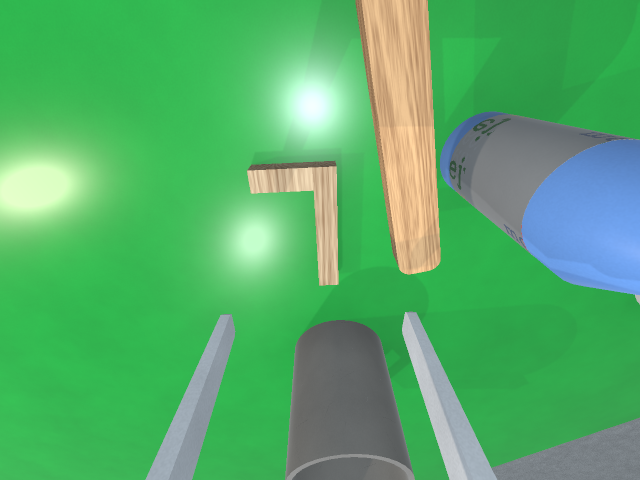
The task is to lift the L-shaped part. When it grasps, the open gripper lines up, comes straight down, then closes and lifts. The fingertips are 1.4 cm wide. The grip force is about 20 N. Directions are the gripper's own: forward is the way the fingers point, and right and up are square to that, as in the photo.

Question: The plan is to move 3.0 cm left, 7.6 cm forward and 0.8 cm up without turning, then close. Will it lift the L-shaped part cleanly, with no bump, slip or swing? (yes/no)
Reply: no

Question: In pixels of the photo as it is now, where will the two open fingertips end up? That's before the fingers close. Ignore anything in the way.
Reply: [215, 231] and [332, 230]

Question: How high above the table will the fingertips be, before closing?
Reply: 0.6 cm
